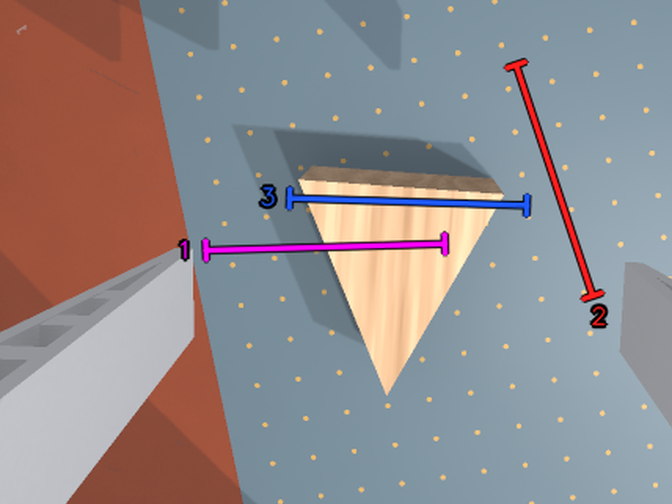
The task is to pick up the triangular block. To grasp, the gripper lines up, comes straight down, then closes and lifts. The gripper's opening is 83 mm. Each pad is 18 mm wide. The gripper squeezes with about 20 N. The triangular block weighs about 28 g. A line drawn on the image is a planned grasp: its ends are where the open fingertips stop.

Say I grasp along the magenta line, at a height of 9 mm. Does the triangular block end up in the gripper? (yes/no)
no
